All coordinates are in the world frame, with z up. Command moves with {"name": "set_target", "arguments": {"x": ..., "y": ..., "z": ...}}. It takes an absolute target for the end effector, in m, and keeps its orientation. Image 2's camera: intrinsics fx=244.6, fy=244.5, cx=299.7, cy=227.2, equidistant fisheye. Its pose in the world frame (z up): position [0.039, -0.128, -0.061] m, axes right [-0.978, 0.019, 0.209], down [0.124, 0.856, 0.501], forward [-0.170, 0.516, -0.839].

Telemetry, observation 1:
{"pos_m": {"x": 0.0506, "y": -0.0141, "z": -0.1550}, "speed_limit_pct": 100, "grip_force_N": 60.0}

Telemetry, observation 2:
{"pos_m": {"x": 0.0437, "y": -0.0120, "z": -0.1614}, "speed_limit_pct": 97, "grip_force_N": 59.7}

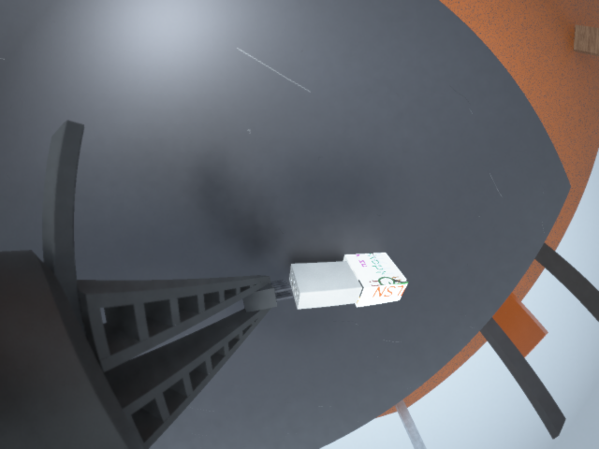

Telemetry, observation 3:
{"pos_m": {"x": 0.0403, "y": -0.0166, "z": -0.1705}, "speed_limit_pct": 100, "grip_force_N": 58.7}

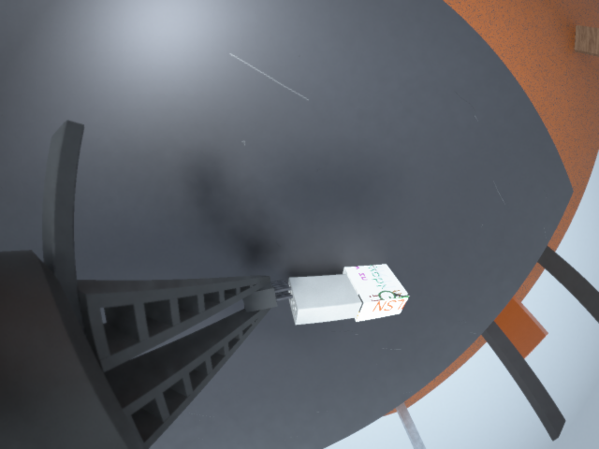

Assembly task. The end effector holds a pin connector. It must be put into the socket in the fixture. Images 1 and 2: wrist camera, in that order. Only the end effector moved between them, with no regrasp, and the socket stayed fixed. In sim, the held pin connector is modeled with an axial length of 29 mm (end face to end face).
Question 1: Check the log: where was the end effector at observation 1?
{"x": 0.0506, "y": -0.0141, "z": -0.1550}
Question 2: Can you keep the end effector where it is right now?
{"name": "set_target", "arguments": {"x": 0.0403, "y": -0.0166, "z": -0.1705}}
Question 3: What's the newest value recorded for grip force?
58.7 N
